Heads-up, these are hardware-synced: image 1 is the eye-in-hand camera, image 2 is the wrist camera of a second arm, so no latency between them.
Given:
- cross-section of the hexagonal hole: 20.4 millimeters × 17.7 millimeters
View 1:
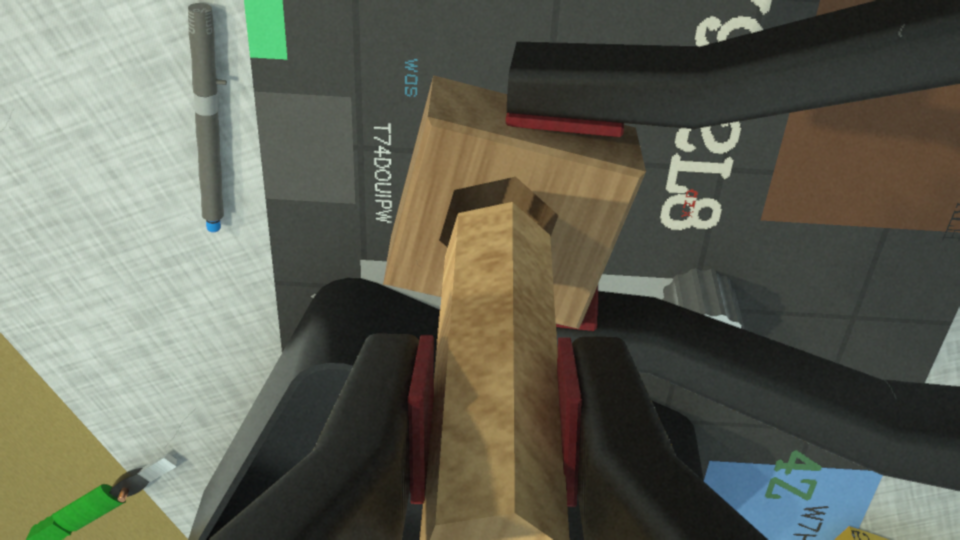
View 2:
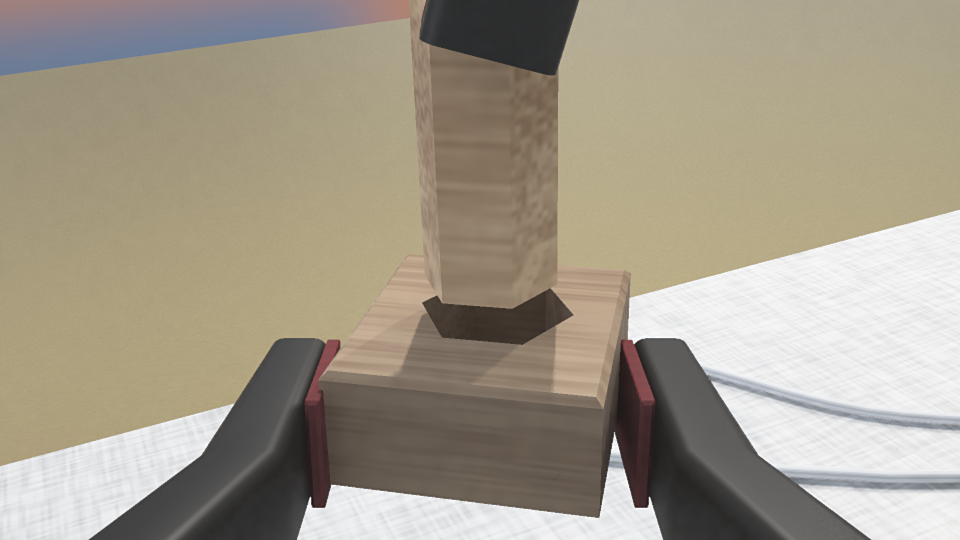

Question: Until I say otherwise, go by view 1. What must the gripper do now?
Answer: It's lined up and straight, so push it straight in.
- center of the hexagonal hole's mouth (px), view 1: (498, 228)
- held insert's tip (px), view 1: (497, 246)
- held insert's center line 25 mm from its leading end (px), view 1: (495, 346)
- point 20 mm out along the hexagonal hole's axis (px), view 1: (497, 301)
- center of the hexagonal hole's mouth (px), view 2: (496, 308)
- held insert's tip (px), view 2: (490, 279)
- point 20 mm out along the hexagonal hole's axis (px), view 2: (493, 164)
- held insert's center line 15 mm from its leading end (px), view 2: (487, 169)
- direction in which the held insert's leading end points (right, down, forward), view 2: [0.03, 0.91, 0.42]
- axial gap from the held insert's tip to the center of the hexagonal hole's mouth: 4.2 mm
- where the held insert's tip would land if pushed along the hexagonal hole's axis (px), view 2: (490, 308)
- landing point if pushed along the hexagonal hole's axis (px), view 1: (497, 231)
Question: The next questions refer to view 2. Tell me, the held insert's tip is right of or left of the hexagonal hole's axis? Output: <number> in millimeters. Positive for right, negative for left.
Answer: -0.8
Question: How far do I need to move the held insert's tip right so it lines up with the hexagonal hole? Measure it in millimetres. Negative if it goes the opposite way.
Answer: 0.8
